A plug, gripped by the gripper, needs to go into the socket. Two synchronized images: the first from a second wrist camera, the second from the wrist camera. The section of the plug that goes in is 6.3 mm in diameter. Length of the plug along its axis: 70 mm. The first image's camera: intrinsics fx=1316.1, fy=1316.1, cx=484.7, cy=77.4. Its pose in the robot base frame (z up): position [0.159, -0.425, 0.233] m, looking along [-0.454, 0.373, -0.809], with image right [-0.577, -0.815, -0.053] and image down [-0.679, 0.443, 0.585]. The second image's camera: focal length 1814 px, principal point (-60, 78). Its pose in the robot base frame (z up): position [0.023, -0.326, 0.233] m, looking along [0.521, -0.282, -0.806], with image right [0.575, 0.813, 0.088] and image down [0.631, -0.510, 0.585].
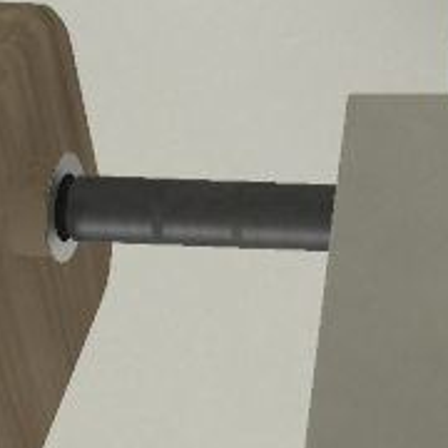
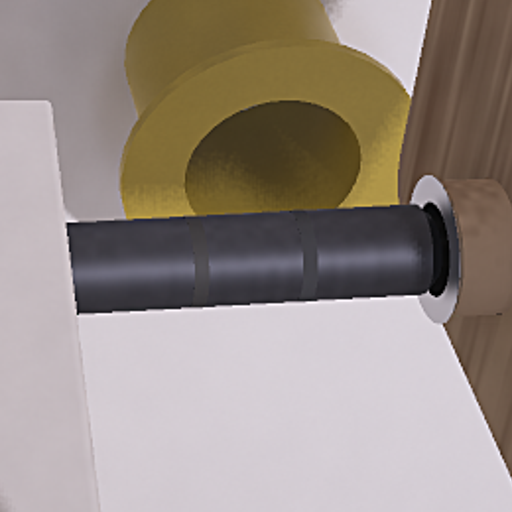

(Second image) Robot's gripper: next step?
It's lined up and straight, so slide it straight in.

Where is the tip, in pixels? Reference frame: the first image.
(68, 207)

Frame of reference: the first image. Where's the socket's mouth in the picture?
(66, 207)

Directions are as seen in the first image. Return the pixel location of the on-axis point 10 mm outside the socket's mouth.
(169, 211)

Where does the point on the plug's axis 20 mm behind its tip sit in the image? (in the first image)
(275, 215)

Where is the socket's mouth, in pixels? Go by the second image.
(433, 249)

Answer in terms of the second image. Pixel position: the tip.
(431, 248)

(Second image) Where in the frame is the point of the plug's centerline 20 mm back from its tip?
(149, 264)

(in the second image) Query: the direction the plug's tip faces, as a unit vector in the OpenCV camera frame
[1.00, -0.05, 0.07]

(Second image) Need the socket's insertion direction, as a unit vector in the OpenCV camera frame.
[1.00, -0.04, 0.08]

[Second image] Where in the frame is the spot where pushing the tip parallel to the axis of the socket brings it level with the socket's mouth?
(433, 248)

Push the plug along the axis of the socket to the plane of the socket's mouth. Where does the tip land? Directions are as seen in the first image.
(66, 207)

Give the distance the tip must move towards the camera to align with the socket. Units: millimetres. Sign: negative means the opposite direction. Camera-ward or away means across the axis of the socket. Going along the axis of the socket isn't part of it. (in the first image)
+0.1
